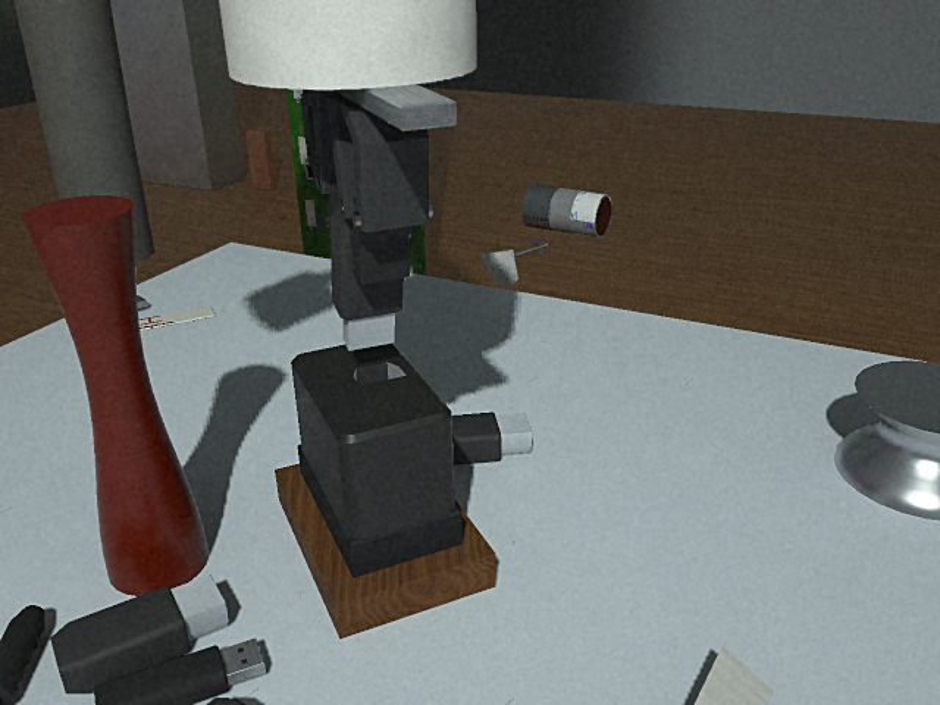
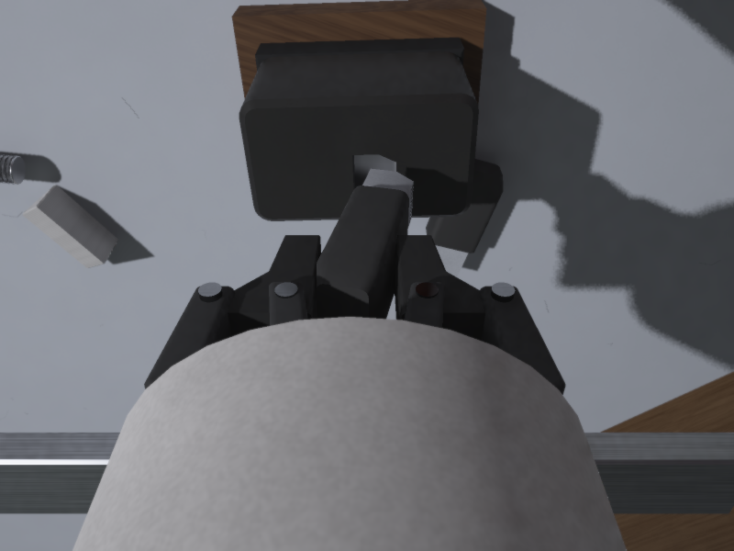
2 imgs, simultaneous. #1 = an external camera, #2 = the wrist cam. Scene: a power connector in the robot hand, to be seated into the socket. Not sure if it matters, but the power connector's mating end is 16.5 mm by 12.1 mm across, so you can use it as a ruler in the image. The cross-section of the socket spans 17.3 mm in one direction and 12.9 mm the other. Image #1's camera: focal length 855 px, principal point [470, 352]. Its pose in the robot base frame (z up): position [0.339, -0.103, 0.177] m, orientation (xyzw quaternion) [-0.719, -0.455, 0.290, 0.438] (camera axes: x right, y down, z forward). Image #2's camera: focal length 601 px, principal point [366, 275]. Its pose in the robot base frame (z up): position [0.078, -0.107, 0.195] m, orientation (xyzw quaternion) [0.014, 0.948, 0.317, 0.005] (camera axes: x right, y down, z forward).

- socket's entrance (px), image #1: [377, 372]
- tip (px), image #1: [366, 337]
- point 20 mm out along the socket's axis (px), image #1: [373, 322]
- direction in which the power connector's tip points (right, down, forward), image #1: [-0.09, 0.78, 0.62]
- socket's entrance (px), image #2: [374, 181]
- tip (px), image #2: [391, 196]
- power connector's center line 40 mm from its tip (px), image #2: [356, 283]
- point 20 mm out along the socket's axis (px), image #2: [375, 216]
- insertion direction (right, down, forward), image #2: [0.00, -0.60, 0.80]
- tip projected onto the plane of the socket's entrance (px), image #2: [390, 175]
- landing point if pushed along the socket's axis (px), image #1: [368, 368]
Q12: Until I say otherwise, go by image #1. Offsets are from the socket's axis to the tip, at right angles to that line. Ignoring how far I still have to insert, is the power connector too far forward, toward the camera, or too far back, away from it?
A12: It's too far back.
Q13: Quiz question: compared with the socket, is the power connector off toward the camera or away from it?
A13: Away from it
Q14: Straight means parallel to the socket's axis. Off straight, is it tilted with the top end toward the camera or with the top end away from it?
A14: Top toward
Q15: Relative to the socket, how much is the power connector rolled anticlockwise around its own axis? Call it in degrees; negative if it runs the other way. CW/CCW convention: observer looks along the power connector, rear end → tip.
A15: -2
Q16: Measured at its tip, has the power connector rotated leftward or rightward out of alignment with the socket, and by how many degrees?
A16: Leftward, 4°
